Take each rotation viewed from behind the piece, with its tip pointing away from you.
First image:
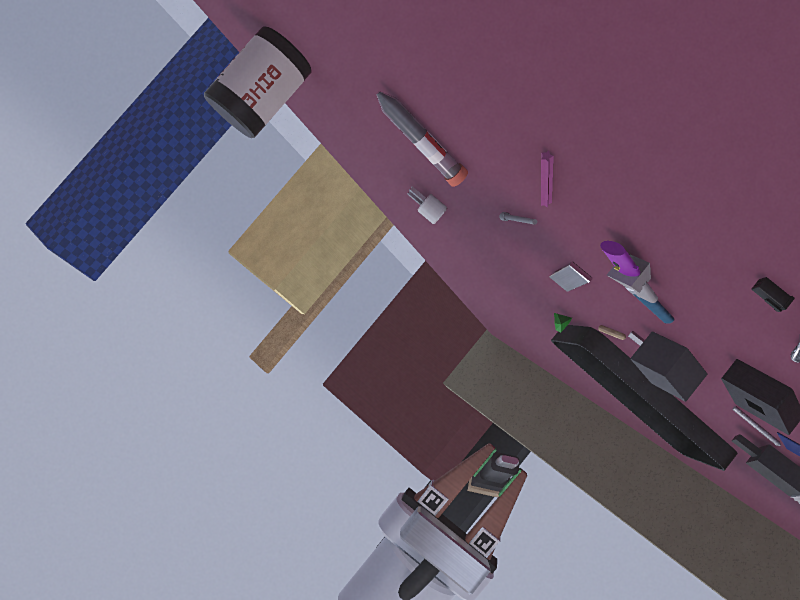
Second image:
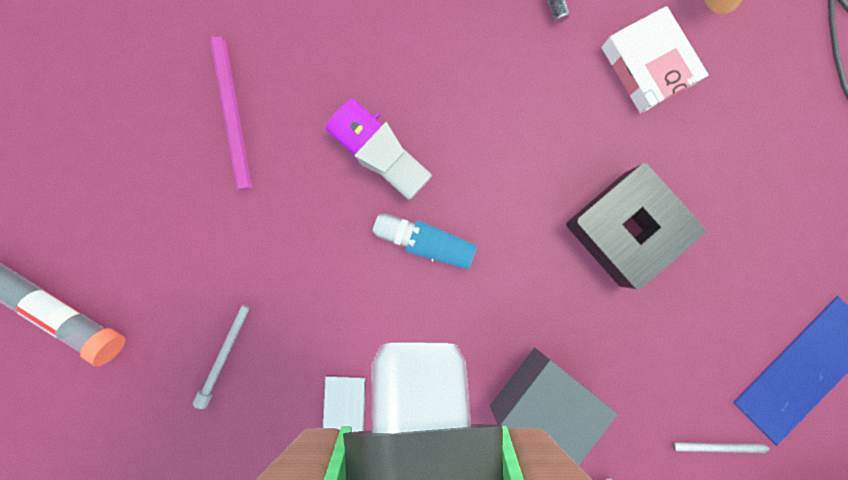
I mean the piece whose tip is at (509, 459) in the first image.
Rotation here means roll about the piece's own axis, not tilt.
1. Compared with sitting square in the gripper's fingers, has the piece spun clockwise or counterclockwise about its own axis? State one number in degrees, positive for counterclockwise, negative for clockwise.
-26.4
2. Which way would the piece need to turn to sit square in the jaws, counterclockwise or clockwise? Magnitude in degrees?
26.4° counterclockwise
